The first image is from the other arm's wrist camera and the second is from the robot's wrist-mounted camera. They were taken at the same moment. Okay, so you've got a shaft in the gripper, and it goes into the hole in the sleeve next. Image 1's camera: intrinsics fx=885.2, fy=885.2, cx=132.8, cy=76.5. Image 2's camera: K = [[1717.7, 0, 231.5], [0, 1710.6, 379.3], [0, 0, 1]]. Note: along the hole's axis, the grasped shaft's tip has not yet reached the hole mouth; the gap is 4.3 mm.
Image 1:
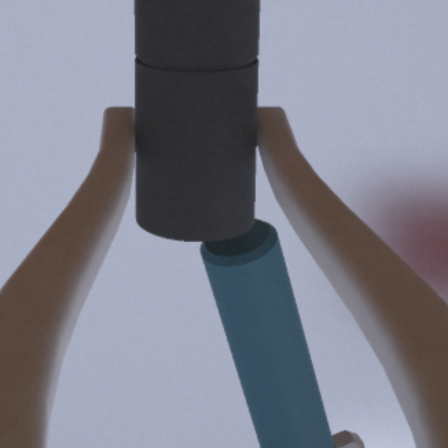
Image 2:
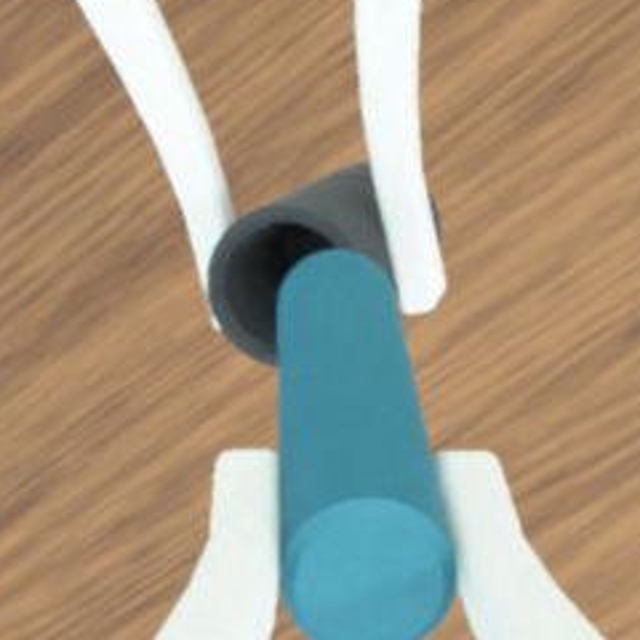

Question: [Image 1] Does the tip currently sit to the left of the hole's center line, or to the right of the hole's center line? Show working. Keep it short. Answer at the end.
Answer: Tip at (236, 236), hole at (194, 218)
Gap along the axis ≈ 4.3 mm
Pushed straight in, it lands at (237, 213)
Its miss has a component of 42.4 px to the right
Scale that way ≈ 5.79 px/mm
Offset = 42.4 / 5.79 = 7.3 mm
Final answer: right

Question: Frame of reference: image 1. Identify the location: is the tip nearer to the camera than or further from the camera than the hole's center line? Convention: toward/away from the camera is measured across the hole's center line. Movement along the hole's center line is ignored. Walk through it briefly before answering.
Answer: Image 1: tip at (236, 236), hole at (194, 218)
Image 2: tip at (336, 303), hole at (284, 287)
Let g be the gap along the axis, d the offset away from image 1's camera, and s the offset to the right in image 1
s ≈ 7.3 mm
In image 1 it looks 3.0 mm out along the axis: 0.93 g - 0.37 d + 0.01 s = 3.0
In image 2 it looks 5.0 mm across the axis (down is positive): 0.95 d + 0.32 s = 5.0
Solving: g = 4.3 mm, d = 2.8 mm
Final answer: further

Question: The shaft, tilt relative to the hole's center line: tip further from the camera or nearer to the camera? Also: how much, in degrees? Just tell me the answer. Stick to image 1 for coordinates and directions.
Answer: nearer, 10°

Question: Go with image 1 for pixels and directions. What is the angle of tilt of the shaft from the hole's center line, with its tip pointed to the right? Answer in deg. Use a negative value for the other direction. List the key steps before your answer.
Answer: Tip at (236, 236)
30 mm back along its center line: (275, 369)
If it were straight, that would be at (233, 389)
The difference has a component of 42.2 px to the right
At about 5.44 px/mm, that's 42.2 / 5.44 = 7.8 mm
Its back end leans asin(7.8 / 30) = 15° that way, so its tip points to the left
Final answer: -15

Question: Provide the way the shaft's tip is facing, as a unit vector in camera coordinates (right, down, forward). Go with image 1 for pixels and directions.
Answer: [-0.28, -0.89, -0.35]

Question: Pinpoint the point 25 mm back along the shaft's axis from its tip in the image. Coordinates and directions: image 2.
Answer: (344, 373)

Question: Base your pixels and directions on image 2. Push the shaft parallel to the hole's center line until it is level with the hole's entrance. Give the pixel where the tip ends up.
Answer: (345, 296)

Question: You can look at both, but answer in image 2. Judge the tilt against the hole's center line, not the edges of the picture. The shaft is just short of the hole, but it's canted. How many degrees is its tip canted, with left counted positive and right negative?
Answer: +17°
